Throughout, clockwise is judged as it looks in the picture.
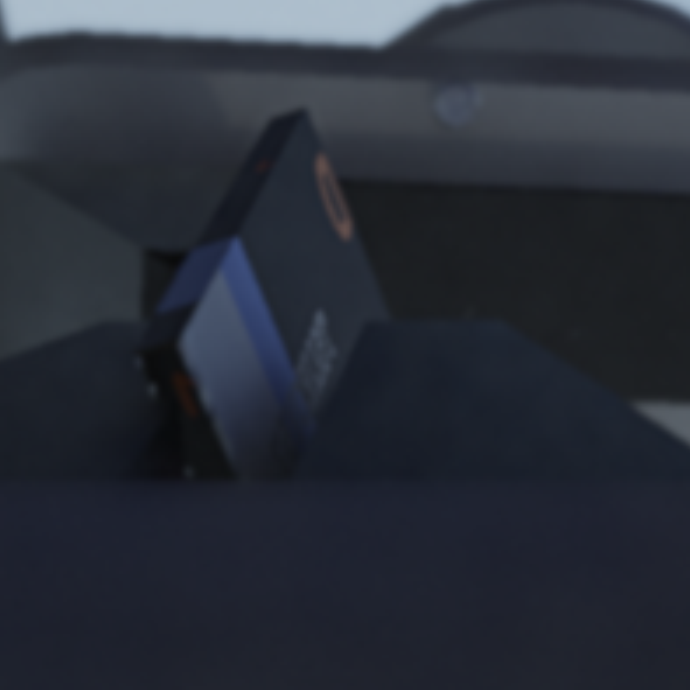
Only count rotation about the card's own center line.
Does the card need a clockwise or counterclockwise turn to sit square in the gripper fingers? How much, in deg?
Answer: Clockwise, 18 degrees
